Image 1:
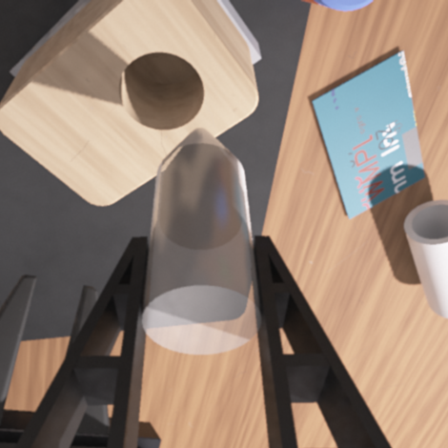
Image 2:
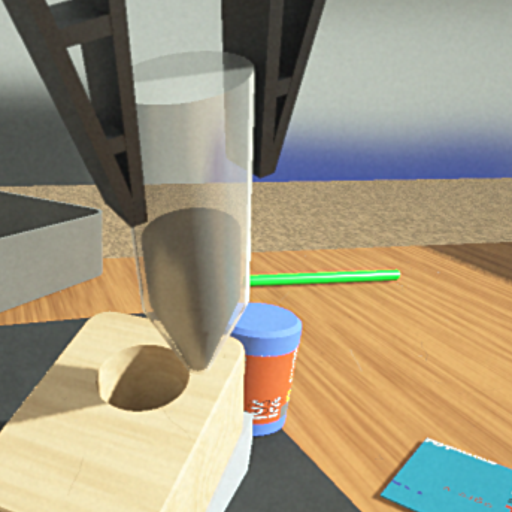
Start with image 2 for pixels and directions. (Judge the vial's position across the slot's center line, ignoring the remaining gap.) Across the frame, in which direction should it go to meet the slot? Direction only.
left
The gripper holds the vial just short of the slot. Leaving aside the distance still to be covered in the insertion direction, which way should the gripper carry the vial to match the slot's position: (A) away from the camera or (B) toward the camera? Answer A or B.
A
